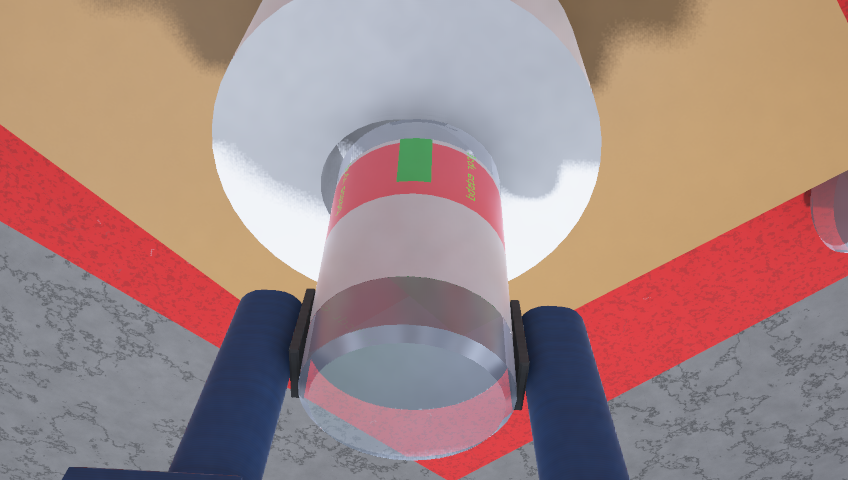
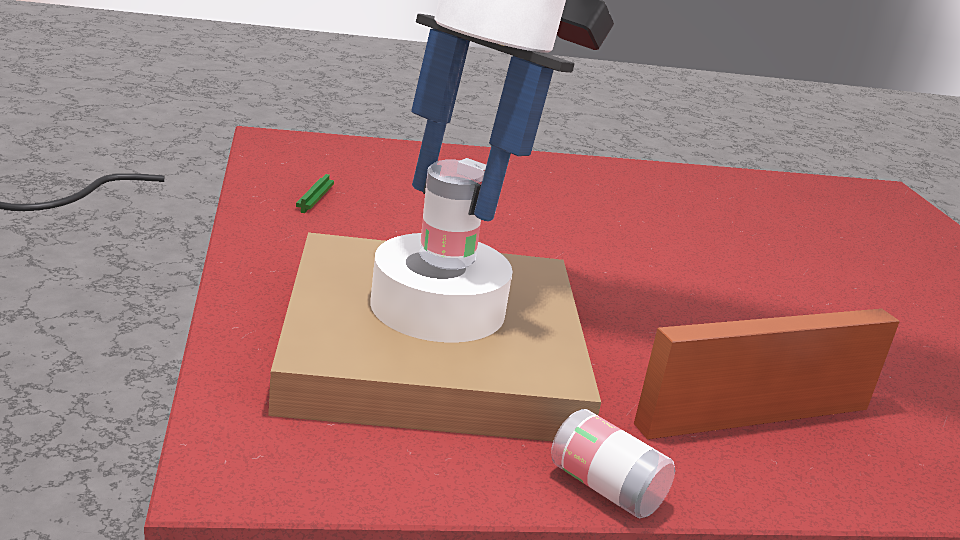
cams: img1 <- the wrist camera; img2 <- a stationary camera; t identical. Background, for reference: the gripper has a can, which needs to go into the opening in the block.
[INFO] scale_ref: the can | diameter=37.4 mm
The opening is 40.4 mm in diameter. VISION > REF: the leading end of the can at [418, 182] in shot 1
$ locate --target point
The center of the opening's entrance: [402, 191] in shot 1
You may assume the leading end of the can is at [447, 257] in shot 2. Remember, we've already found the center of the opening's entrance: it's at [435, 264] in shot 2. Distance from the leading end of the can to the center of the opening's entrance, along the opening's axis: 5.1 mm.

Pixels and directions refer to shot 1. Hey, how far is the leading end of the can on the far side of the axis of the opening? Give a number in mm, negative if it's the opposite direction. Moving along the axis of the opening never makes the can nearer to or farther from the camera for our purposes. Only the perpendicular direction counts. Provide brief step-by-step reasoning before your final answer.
Shot 1: leading end at [418, 182], opening at [402, 191]
Shot 2: leading end at [447, 257], opening at [435, 264]
Let g be the gap along the axis, d the offset away from shot 1's camera, and s the offset to the right in shot 1
s ≈ 3.7 mm
In shot 1 it looks -2.3 mm out along the axis: 0.59 g + 0.81 d - 0.01 s = -2.3
In shot 2 it looks 5.7 mm out along the axis: 0.9 g - 0.33 d - 0.28 s = 5.7
Solving: g = 5.1 mm, d = -6.5 mm
Answer: -6.5
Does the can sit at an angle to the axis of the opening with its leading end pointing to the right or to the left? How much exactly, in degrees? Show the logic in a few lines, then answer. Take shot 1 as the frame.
Leading end at [418, 182]
50 mm back along its center line: [409, 349]
If it were straight, that would be at [409, 343]
The difference has a component of 0.7 px to the right
At about 5.51 px/mm, that's 0.7 / 5.51 = 0.1 mm
Its back end leans asin(0.1 / 50) = 0° that way
Answer: 0 degrees
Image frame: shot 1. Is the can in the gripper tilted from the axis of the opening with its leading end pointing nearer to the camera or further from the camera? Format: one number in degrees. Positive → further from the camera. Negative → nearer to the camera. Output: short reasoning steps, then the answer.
If it were straight, the can would be seen about 35° from end-on
It's seen about 37° from end-on
Its back end leans 37 - 35 = 2° further from the camera, so its leading end points nearer to the camera
Answer: -2
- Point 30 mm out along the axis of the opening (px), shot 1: [395, 274]
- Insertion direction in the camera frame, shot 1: [0.03, -0.64, 0.77]
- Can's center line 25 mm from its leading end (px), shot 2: [451, 223]
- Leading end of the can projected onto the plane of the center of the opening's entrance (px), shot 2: [446, 264]
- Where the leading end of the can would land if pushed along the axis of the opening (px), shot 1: [419, 170]
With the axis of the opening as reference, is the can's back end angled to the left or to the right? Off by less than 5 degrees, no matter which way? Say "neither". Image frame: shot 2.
neither
